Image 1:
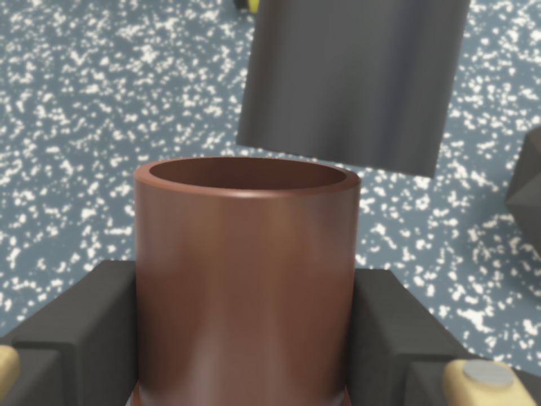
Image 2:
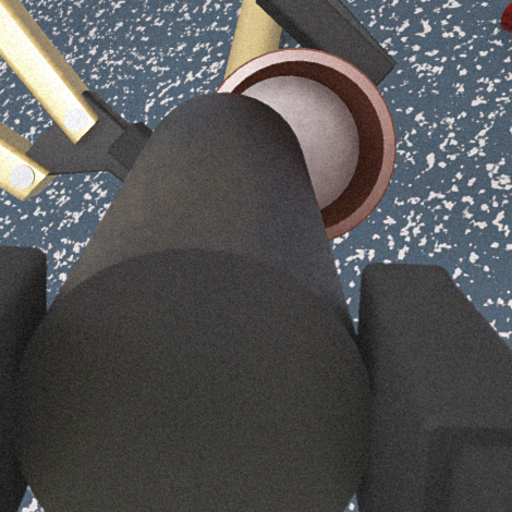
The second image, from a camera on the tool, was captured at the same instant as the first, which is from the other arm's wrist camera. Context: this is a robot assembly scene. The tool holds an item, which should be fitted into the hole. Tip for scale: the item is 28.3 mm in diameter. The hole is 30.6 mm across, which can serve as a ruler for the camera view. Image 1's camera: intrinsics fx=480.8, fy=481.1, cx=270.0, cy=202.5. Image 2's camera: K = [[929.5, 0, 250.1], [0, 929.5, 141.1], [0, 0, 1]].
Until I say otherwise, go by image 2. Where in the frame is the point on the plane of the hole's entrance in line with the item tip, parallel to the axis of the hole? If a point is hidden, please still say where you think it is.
(224, 172)

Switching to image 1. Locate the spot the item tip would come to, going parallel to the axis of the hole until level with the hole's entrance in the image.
(330, 180)

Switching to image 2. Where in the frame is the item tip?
(223, 172)

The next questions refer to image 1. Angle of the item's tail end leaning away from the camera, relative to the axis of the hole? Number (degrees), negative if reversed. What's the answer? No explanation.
7.6

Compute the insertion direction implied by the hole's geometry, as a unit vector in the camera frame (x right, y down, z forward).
[-0.04, 0.97, 0.22]

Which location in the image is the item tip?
(331, 161)

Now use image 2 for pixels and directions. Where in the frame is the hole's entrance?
(297, 147)

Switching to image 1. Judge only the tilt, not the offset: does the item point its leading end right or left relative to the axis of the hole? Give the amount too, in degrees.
left, 7.6°

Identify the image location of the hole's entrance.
(248, 170)

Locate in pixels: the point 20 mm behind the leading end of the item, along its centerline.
(358, 19)

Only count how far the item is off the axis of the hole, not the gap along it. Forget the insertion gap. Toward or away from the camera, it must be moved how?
Away from the camera

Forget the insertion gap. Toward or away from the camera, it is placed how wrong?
Too much toward the camera

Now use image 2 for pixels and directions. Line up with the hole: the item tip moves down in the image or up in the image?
up

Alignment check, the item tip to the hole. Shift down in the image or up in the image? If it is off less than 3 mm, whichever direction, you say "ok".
up

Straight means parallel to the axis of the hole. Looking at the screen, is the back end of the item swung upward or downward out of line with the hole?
downward

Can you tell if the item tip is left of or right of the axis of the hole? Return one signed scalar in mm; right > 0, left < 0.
-12.9

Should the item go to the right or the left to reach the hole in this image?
The right
